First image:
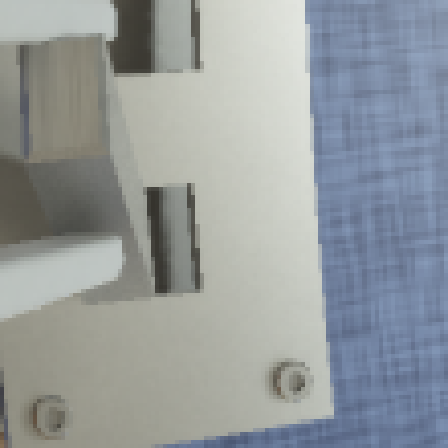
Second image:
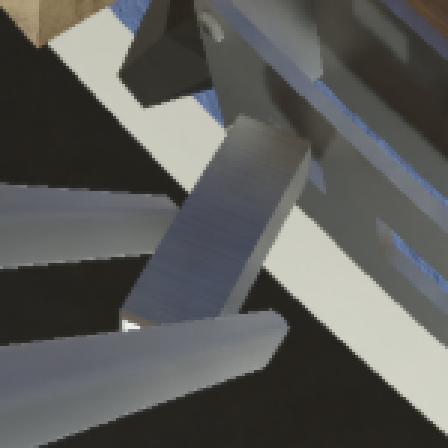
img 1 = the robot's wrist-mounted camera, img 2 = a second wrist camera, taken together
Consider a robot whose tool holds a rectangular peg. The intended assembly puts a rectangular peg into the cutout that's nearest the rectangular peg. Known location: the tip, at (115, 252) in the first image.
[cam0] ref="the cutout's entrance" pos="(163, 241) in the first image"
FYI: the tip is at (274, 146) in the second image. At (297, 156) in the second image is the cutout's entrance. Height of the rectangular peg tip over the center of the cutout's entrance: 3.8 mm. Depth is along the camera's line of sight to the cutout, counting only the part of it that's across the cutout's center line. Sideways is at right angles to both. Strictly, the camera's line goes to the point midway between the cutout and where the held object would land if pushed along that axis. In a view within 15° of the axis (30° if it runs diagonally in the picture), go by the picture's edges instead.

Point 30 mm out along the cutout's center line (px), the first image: (249, 271)
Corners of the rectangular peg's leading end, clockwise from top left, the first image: (83, 210), (140, 204), (149, 293), (91, 300)
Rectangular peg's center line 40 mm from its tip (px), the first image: (69, 113)
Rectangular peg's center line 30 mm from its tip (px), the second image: (200, 276)
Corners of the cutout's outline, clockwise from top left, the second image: (269, 116), (320, 167), (326, 196), (276, 146)
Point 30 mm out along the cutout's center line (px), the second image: (160, 276)
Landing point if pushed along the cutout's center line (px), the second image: (292, 131)
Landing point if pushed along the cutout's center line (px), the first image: (106, 248)
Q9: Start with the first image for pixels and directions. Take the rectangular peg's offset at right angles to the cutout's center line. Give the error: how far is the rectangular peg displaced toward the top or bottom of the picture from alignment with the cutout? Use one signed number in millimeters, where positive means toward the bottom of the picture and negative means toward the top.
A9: +3 mm
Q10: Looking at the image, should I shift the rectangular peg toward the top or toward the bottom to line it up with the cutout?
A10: Shift it toward the top of the image.
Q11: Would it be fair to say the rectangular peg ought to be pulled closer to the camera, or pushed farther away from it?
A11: pushed
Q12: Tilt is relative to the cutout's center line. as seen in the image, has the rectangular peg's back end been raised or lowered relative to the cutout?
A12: it's been raised.
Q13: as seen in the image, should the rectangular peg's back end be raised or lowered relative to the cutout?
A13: it should be lowered.
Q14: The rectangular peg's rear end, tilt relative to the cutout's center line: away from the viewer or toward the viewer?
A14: Toward
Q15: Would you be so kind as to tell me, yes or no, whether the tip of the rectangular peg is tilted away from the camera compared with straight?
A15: Yes
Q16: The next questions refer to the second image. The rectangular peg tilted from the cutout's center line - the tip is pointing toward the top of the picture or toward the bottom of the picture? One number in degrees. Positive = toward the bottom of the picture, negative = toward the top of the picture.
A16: -14
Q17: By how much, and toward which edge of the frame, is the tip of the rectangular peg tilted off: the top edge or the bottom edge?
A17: 14° toward the top edge
